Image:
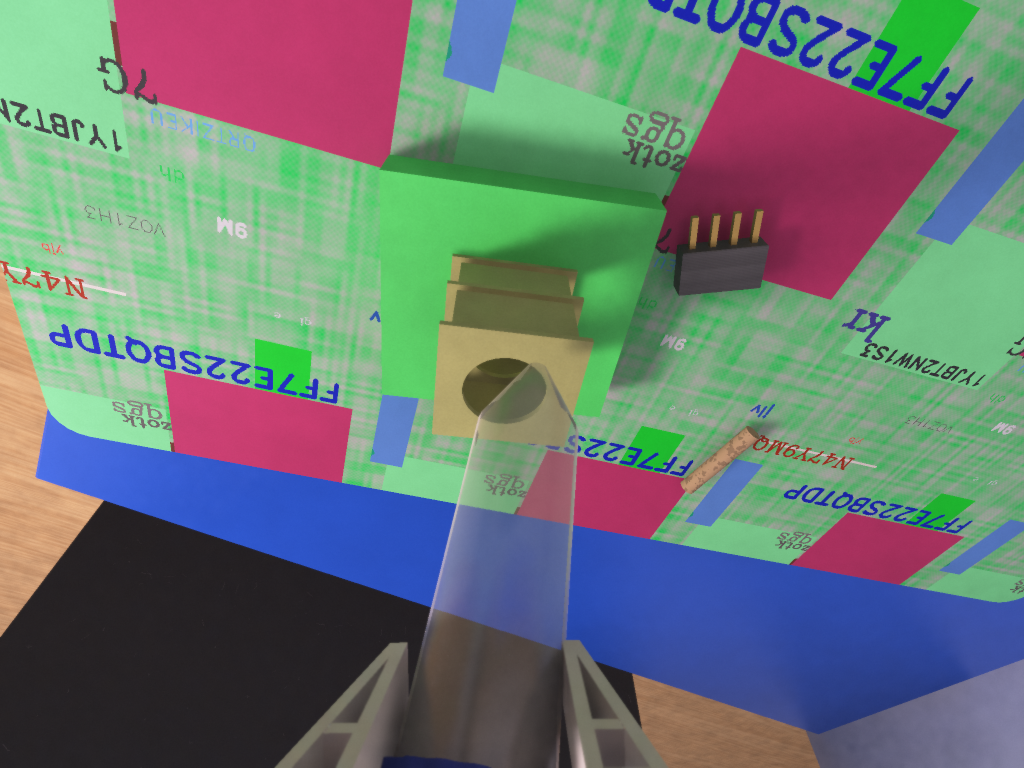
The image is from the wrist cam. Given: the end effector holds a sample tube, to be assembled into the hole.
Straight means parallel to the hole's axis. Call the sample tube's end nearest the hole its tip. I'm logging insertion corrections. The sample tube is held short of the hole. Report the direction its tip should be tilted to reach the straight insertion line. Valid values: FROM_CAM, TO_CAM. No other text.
FROM_CAM

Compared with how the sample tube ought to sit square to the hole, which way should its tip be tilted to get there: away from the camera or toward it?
Away from the camera

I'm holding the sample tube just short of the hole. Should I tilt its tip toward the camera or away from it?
Away from the camera.

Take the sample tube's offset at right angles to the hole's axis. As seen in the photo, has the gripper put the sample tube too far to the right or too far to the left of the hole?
It has put it too far to the right.

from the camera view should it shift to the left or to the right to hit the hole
to the left

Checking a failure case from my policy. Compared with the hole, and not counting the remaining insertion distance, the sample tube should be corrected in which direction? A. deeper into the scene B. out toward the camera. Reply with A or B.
A

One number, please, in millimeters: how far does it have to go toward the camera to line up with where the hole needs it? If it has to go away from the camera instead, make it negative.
-14.8 mm

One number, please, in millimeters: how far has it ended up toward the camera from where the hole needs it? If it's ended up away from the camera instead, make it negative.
+14.8 mm

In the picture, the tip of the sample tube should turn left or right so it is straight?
left

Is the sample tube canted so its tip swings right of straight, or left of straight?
Right
